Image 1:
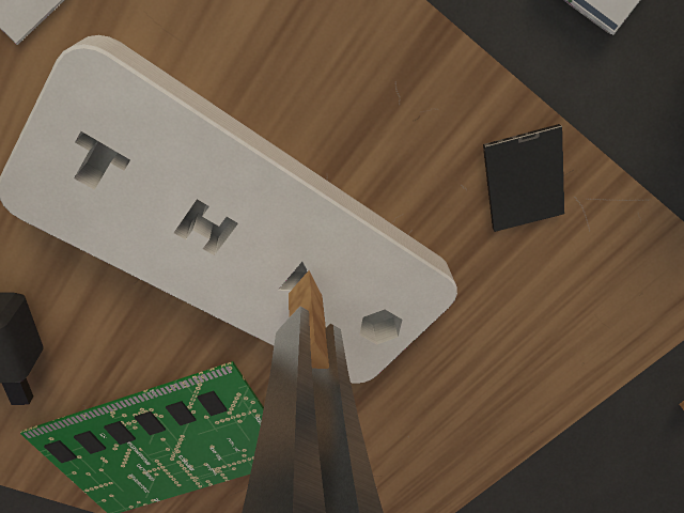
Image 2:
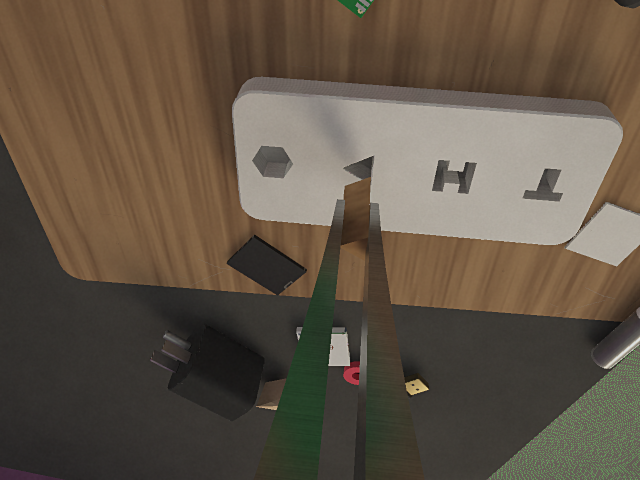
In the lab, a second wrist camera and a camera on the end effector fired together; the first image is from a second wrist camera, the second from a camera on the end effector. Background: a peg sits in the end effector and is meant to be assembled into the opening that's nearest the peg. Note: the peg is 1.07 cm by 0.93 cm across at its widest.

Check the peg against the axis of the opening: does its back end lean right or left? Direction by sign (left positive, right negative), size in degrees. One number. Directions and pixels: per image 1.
-1
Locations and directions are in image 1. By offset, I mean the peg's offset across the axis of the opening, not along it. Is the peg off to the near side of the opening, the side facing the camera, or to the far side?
near
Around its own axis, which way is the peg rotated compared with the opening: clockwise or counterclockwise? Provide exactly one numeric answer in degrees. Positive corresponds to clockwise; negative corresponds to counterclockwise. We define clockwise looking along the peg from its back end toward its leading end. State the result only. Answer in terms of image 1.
1
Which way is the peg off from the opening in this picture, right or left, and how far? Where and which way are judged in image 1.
Right, 2.1 mm
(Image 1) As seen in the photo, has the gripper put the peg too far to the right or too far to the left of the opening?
It has put it too far to the right.
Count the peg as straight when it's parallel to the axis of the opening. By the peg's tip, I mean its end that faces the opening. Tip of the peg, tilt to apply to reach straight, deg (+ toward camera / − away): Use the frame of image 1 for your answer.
2°
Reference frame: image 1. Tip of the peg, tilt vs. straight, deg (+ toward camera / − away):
-2°
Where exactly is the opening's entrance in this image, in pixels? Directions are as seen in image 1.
[300, 281]
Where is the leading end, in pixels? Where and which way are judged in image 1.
[306, 286]
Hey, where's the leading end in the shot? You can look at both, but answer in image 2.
[361, 187]
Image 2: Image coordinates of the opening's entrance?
[362, 169]
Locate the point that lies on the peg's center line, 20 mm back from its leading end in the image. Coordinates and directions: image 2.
[358, 221]
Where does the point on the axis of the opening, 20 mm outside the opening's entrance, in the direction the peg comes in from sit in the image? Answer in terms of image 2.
[360, 200]
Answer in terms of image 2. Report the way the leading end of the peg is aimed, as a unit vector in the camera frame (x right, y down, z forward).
[0.10, -0.67, 0.73]
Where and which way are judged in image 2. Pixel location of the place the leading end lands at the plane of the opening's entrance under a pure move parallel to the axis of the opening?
[361, 177]
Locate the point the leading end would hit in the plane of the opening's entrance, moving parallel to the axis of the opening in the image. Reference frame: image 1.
[306, 274]
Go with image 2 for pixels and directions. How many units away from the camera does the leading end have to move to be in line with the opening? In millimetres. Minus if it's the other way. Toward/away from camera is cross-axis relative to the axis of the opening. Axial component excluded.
-3.5
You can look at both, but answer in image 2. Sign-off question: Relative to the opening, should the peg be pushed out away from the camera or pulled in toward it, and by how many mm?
In toward the camera, 3.5 mm
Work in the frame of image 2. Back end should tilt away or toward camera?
toward
